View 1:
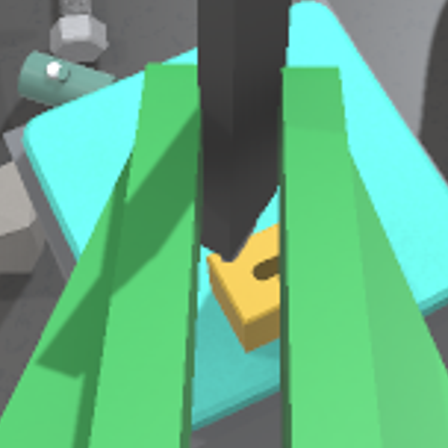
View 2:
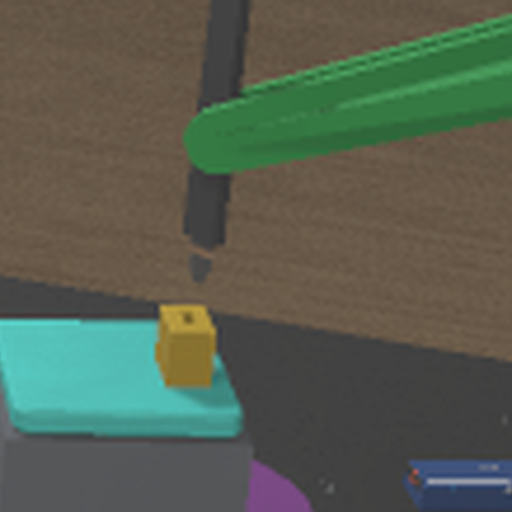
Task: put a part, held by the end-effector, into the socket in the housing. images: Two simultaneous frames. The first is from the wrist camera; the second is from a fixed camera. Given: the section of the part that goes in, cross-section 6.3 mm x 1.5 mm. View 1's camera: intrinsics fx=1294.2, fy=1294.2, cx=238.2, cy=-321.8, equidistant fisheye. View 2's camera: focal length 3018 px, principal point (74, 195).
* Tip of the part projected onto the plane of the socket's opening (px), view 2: (192, 328)

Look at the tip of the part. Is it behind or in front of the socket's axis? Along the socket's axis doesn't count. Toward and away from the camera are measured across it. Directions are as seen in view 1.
In front

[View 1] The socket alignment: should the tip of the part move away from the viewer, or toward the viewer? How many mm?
Away, 2 mm
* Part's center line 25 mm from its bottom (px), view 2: (210, 171)

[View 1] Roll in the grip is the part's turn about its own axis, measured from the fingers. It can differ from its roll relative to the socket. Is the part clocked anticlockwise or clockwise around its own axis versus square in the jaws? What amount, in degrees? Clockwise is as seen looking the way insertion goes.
Clockwise, 30 degrees
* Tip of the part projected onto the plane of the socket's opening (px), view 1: (240, 281)
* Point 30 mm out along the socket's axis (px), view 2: (203, 189)
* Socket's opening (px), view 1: (280, 263)
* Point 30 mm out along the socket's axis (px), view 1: (280, 162)
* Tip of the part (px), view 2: (197, 282)

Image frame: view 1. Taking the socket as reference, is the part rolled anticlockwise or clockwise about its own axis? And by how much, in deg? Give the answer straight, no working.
Anticlockwise, 32 degrees

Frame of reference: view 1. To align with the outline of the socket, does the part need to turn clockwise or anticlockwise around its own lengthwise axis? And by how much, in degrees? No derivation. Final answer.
Clockwise, 32 degrees
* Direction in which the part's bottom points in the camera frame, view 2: [-0.10, 0.94, 0.32]
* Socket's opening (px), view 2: (188, 318)

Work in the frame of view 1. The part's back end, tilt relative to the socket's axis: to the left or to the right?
Right

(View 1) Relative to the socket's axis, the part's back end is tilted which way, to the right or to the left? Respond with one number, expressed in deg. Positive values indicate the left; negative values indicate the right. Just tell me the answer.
-2
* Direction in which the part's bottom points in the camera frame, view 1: [-0.01, 0.72, 0.69]
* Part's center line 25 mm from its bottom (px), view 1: (241, 158)
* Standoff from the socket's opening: 11 mm
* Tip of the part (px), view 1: (238, 250)

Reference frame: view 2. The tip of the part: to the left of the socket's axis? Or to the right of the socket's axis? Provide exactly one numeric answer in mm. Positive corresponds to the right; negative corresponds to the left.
1

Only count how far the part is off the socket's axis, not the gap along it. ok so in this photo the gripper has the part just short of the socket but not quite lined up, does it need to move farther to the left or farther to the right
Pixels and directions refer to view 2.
farther to the left
